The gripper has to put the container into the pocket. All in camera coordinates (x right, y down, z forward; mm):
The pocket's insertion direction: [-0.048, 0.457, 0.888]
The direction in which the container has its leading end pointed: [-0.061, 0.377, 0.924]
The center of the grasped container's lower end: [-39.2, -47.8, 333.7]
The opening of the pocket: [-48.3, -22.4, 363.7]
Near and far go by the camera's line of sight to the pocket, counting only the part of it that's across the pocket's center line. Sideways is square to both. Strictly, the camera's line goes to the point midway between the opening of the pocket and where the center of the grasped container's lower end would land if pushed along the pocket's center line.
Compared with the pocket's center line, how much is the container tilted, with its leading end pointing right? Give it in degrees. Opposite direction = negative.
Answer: 0.0

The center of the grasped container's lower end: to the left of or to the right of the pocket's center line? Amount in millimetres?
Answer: 8.6 mm right

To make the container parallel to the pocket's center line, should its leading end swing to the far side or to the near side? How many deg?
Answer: 5.0° to the near side

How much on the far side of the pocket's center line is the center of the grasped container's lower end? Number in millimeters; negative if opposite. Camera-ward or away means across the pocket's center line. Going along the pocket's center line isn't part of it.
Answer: 7.6
